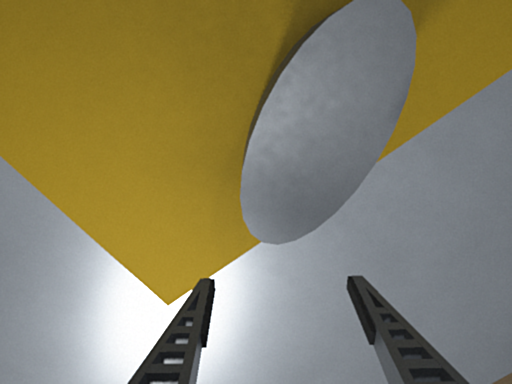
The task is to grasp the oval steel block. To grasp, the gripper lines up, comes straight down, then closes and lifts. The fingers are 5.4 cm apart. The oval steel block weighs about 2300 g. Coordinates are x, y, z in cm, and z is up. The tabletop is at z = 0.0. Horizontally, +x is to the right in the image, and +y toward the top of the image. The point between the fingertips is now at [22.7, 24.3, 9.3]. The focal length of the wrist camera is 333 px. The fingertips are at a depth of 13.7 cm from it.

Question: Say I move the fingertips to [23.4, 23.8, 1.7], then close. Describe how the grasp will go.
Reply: It slips out of the fingers as they lift.
